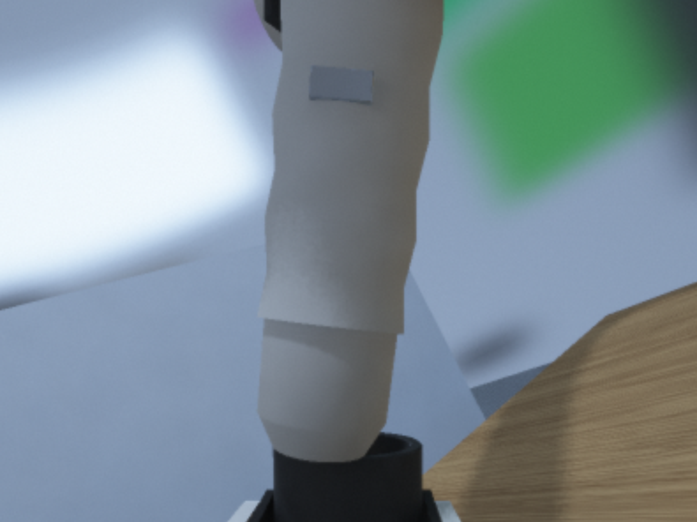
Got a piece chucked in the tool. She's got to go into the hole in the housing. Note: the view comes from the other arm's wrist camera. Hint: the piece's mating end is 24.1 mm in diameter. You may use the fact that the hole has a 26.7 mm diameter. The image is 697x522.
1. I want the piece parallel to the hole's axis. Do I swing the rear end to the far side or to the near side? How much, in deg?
far side, 5 degrees

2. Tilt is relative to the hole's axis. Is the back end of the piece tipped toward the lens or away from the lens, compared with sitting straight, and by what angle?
Toward the lens, 5°

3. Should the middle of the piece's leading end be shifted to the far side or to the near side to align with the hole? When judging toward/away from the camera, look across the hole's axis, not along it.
far side

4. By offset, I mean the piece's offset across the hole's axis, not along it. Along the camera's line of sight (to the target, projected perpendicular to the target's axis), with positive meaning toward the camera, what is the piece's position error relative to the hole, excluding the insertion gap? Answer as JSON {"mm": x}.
{"mm": 11.4}

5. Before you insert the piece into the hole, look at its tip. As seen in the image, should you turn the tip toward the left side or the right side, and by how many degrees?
The right side, 6 degrees

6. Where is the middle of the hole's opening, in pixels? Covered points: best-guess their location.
[348, 442]

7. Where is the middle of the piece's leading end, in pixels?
[319, 447]

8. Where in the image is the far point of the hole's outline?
[346, 432]

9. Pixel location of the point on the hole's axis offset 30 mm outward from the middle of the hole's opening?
[347, 302]

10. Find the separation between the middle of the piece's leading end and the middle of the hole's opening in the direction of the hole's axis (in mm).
1.4 mm

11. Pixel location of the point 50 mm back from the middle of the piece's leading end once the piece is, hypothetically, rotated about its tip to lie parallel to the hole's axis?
[316, 174]

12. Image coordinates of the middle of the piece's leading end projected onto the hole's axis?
[348, 436]

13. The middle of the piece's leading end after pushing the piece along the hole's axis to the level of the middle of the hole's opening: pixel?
[319, 454]
